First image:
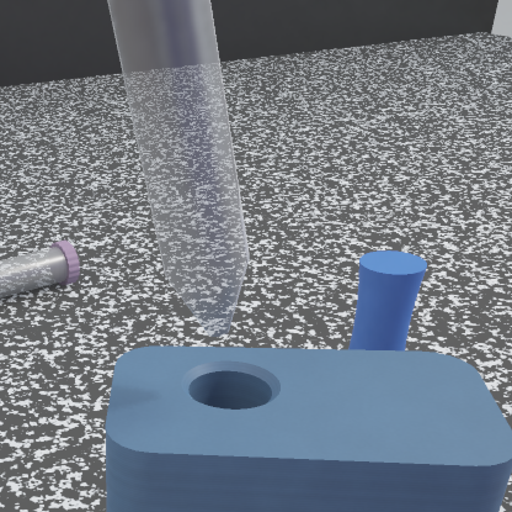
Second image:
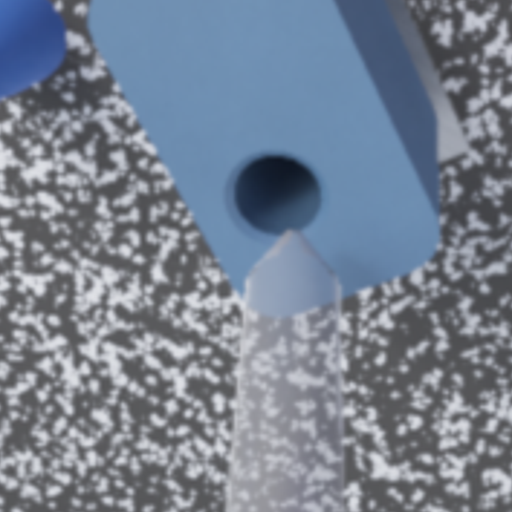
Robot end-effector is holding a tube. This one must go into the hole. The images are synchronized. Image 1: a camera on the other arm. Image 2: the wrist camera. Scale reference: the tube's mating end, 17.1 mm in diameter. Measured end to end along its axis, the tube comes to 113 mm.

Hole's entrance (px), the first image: [230, 384]
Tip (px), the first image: [218, 332]
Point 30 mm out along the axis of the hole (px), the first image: [241, 256]
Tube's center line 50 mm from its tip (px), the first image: [174, 88]
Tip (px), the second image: [294, 238]
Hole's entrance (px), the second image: [276, 199]
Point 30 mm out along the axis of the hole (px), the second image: [255, 266]
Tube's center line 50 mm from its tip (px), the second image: [288, 432]
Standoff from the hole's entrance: 14.9 mm
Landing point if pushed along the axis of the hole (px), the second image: [302, 206]
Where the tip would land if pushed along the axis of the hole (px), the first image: [214, 392]
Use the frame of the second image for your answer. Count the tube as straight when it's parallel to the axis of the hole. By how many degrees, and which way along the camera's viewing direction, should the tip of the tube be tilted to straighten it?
10° away from the camera
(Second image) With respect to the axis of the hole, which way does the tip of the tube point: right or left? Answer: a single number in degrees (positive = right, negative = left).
-8
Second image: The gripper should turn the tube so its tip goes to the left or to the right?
So the tip goes to the right.
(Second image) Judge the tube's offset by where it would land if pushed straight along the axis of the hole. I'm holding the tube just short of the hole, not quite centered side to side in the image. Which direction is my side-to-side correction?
Leftward.
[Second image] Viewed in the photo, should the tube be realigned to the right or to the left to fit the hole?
Left
